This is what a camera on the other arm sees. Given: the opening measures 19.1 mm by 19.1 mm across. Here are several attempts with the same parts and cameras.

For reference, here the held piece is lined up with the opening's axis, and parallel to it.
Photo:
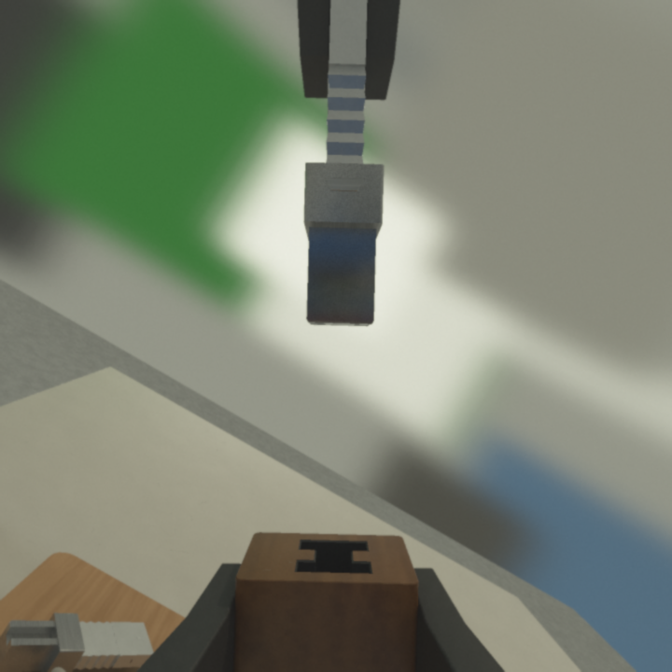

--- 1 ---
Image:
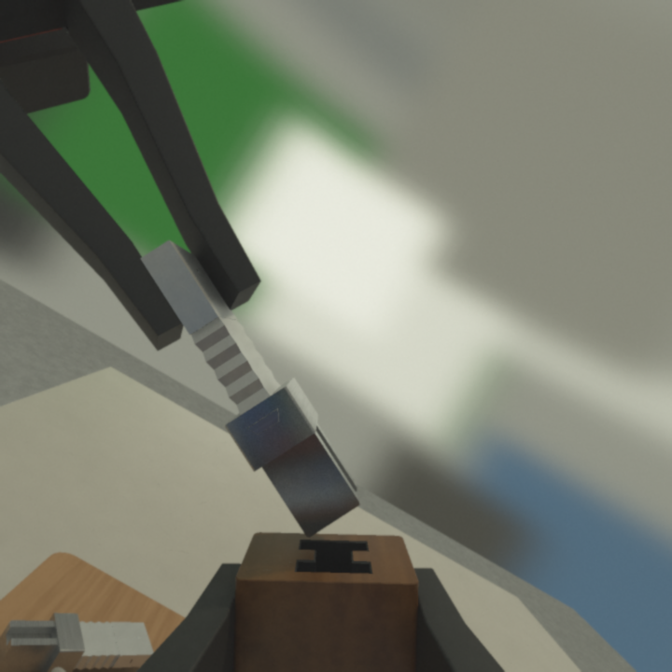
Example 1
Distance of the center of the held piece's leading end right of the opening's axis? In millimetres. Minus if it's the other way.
-0.1
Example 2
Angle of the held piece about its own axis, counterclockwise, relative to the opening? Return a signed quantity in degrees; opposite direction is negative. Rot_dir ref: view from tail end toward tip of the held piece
0
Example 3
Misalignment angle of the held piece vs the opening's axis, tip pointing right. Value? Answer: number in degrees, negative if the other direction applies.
34
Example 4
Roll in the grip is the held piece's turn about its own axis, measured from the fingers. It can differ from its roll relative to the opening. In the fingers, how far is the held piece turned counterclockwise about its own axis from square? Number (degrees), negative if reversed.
-24
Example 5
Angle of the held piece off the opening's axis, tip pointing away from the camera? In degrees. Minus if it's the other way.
1

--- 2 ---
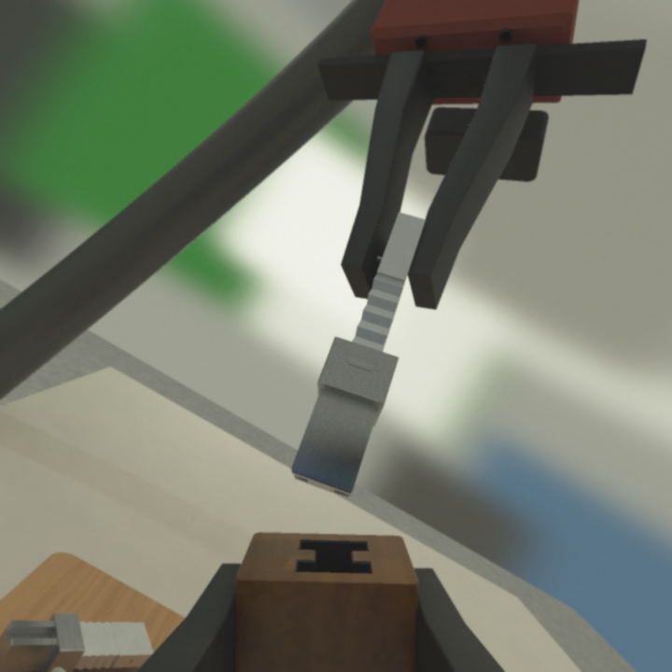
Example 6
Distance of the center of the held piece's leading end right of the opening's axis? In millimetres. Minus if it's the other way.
-4.1
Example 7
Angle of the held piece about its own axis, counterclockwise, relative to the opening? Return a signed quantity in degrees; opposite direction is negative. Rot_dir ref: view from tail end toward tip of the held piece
-3
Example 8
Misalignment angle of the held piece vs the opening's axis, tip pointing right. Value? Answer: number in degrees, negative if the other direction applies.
-18
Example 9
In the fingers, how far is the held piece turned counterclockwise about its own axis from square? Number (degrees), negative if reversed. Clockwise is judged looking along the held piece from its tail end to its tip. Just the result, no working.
18
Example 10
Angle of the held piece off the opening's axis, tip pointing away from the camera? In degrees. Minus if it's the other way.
-22

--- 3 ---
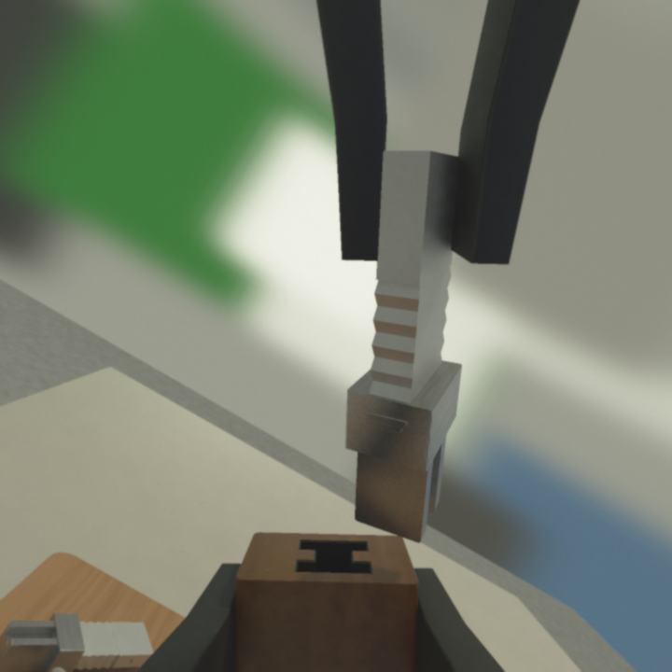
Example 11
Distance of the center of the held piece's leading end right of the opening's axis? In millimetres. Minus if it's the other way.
17.2
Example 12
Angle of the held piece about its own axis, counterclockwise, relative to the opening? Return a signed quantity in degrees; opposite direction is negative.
-26
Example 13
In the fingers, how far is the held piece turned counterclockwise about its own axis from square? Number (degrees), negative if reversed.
-26
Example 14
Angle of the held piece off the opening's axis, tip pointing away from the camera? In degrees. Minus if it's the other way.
20

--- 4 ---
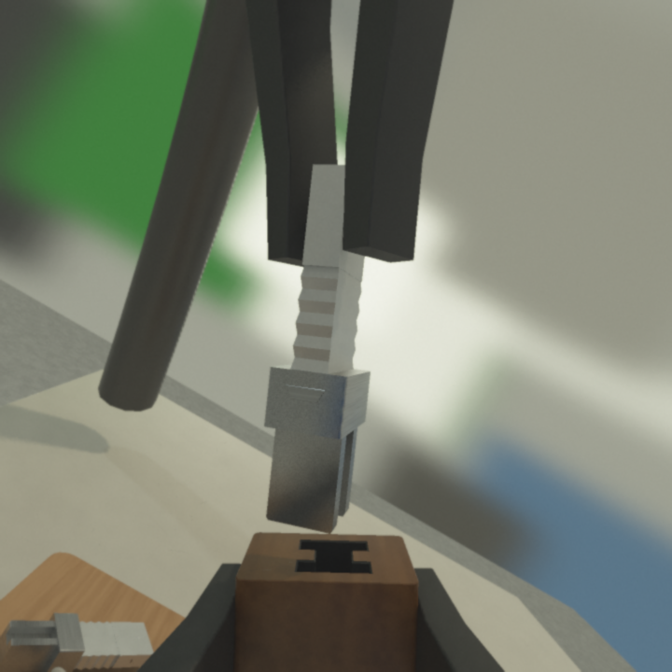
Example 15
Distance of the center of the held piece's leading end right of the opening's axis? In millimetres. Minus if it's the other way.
-7.0
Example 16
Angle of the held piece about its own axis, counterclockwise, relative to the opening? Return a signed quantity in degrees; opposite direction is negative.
-16
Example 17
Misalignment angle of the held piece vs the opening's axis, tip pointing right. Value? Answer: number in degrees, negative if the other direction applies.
-5
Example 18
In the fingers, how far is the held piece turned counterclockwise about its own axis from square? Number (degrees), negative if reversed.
24
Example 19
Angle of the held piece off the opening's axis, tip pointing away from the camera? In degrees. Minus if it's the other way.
1

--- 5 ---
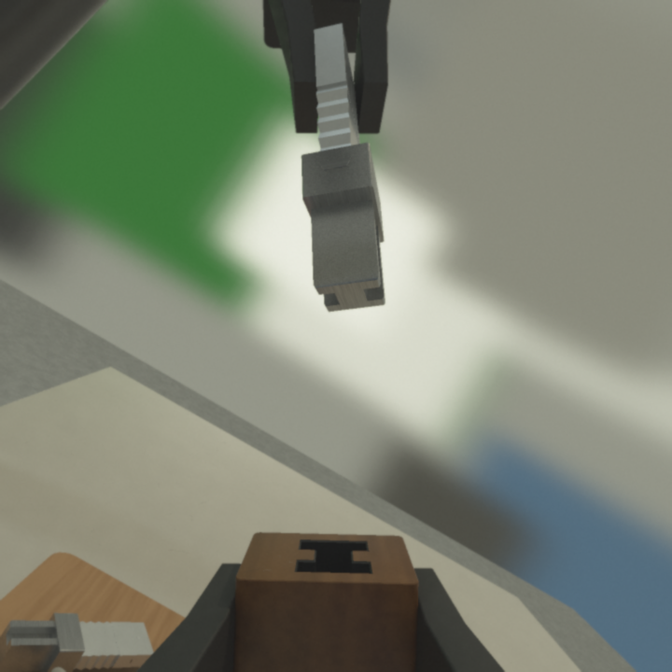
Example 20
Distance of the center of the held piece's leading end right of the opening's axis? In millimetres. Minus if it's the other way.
3.0
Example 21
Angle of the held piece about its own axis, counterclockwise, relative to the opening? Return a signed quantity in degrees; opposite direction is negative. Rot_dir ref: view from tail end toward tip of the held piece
-12
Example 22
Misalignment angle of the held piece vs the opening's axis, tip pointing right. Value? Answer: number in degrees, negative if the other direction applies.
4
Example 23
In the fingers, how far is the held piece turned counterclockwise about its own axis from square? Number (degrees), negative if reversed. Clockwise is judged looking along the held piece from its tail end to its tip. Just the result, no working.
-14
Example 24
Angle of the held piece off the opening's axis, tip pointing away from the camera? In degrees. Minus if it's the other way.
-20

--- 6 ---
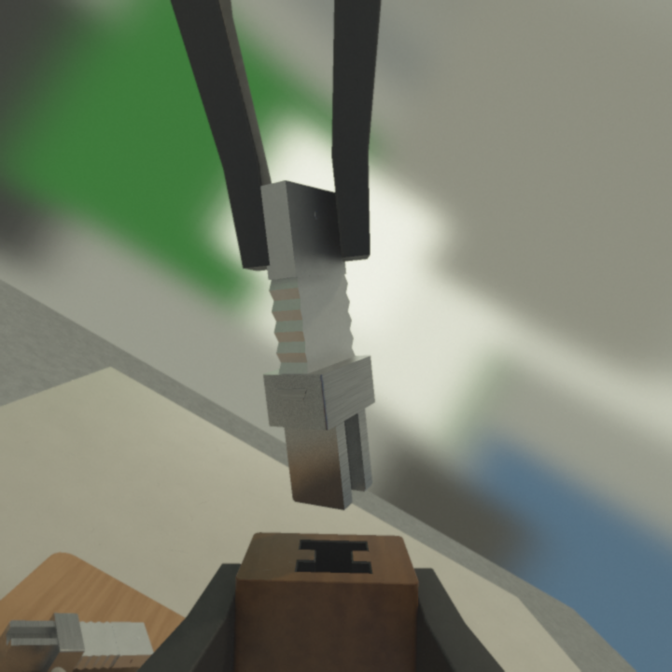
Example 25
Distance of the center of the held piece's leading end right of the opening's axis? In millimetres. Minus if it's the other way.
-0.5
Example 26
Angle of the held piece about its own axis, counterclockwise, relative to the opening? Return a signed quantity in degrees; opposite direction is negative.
-31
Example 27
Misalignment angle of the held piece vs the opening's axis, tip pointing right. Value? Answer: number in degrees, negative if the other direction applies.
7
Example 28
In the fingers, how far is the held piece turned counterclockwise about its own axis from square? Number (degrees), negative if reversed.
-29
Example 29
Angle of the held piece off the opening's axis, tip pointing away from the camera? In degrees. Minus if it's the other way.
7

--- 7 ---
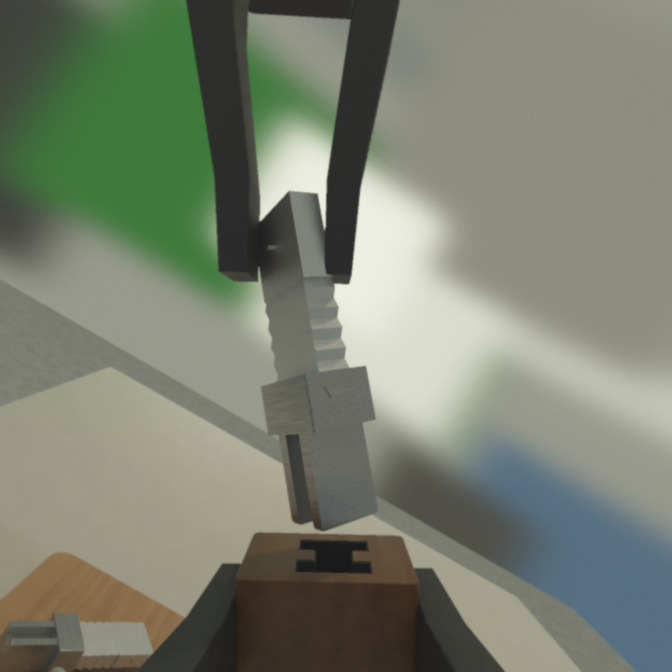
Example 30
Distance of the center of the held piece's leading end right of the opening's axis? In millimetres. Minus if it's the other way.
0.0
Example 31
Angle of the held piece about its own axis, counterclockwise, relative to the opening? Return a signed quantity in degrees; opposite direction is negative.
31
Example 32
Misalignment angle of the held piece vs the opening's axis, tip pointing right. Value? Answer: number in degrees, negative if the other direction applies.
11
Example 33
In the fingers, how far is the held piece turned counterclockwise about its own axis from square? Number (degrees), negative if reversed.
31
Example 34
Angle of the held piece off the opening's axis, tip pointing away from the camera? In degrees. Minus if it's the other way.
-7
